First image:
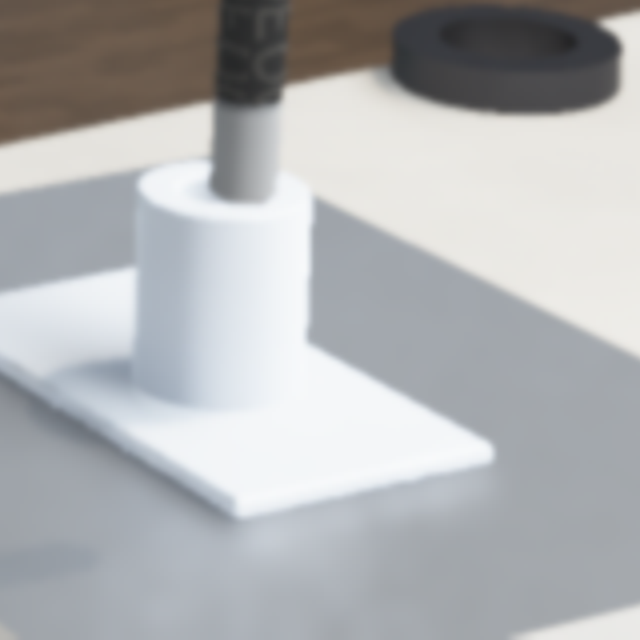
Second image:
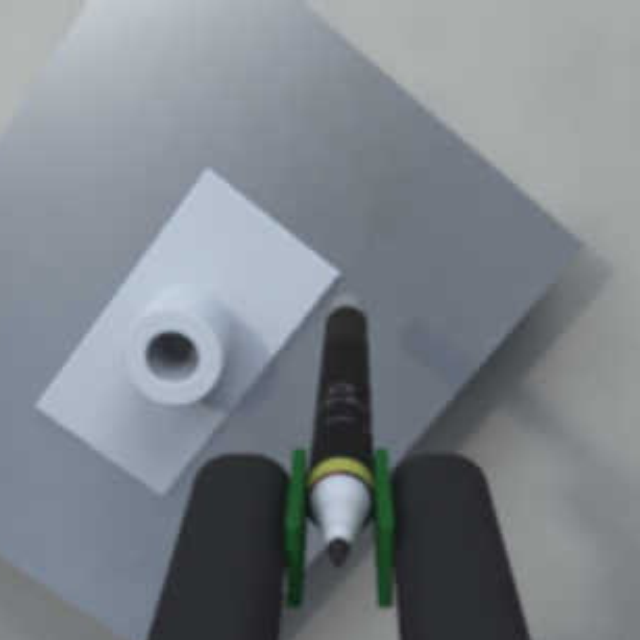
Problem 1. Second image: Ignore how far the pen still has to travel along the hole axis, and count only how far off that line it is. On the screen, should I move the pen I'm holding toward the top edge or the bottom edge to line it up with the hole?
bottom

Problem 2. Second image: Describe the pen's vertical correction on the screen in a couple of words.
Move it down

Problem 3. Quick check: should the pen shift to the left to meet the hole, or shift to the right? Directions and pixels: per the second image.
It should shift to the left.

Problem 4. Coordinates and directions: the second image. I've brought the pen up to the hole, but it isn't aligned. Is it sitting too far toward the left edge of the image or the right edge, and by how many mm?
The right edge, 42.0 mm
